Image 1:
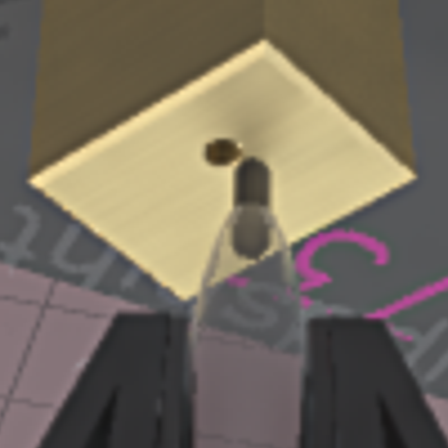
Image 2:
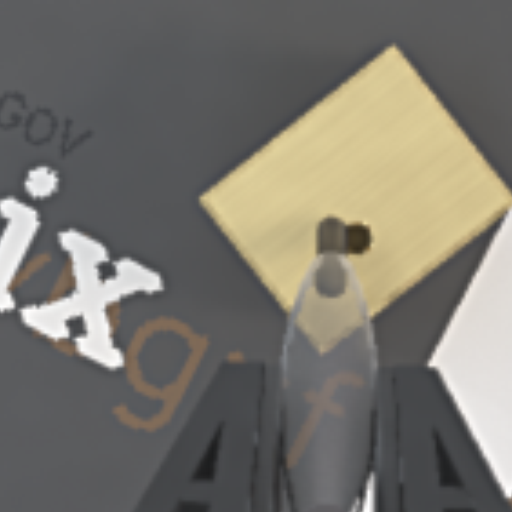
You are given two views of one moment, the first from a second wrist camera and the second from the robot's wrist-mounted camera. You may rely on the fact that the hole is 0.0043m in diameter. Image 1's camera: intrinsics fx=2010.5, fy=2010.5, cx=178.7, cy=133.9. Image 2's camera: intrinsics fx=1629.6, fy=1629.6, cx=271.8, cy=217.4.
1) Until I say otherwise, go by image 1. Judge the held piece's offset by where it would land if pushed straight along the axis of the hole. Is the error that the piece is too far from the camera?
Yes
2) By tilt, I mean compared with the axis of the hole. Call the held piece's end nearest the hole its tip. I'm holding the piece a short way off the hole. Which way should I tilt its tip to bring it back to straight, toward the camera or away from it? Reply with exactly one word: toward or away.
toward
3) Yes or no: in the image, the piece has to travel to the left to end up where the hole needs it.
Yes
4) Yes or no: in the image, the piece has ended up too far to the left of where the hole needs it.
No
